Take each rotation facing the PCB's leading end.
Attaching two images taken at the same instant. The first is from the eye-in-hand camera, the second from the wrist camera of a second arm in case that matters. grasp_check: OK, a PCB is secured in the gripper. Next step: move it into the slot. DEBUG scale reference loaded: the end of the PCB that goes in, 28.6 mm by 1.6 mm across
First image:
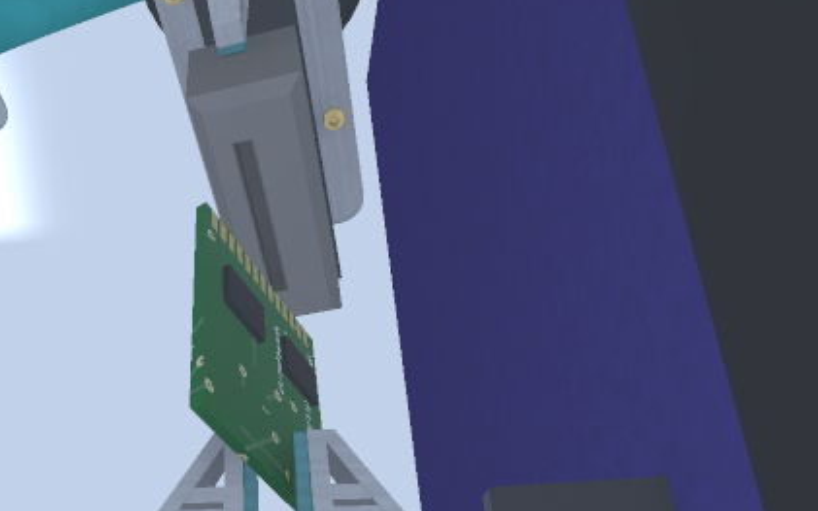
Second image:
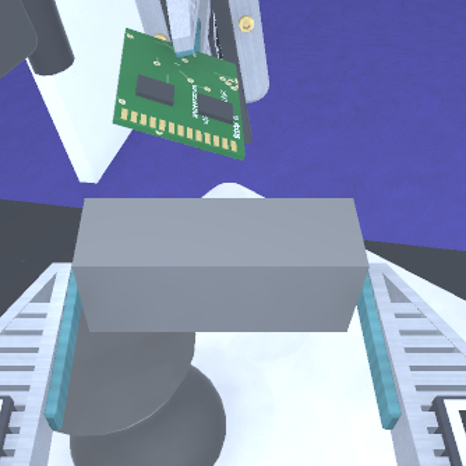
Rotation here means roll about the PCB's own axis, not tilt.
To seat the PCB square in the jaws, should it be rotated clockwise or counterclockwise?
counterclockwise

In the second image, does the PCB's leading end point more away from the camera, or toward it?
toward

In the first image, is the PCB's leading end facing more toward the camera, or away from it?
away

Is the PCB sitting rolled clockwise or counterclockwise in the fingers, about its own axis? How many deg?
clockwise, 31.8°
